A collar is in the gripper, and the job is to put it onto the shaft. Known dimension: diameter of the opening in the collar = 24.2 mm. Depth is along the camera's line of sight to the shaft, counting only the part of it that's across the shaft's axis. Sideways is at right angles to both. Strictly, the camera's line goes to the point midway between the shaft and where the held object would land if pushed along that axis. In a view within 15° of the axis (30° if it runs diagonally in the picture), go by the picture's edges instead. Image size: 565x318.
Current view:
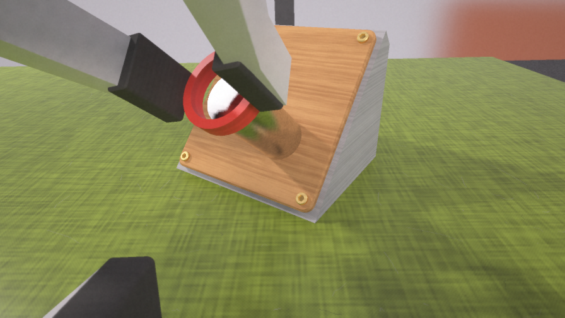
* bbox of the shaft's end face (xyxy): [207, 71, 256, 124]
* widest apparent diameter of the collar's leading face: 87 px
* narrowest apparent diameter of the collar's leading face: 63 px
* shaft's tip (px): (231, 97)

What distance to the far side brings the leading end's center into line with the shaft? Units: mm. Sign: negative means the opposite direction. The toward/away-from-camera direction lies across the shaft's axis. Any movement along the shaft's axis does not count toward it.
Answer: 6
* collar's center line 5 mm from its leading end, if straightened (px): (221, 88)
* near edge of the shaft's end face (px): (248, 111)
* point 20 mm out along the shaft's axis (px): (196, 69)
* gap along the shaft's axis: 7 mm
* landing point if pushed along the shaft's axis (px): (240, 103)

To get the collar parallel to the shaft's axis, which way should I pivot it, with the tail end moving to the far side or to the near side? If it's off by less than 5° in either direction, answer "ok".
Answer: ok
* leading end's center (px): (230, 95)

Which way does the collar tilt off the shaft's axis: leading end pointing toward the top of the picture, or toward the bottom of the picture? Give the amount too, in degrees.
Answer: 0°
